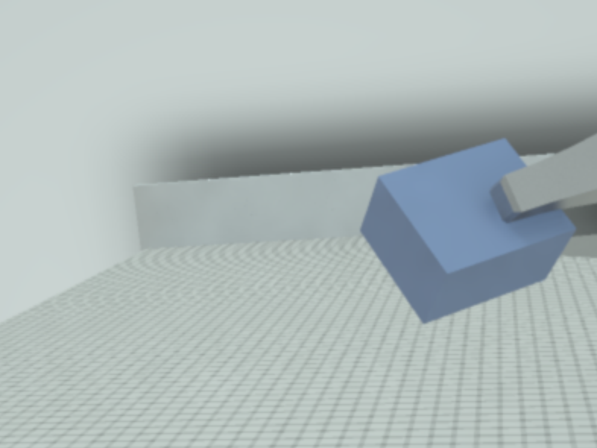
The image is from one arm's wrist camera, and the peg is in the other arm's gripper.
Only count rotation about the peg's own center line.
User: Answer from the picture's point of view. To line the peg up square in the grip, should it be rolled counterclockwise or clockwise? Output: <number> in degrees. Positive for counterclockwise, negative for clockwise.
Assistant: -18.1
